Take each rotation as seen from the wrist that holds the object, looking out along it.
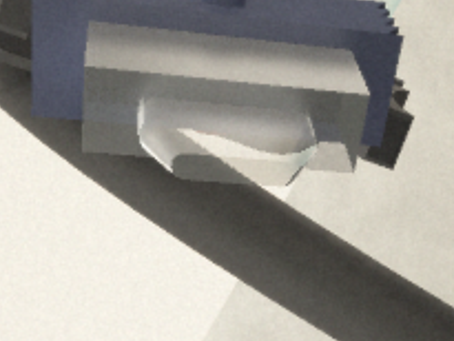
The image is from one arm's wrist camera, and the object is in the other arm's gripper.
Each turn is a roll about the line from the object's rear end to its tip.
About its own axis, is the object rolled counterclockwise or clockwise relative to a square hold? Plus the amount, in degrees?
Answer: clockwise, 15 degrees
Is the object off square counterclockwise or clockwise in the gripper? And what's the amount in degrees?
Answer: clockwise, 15 degrees
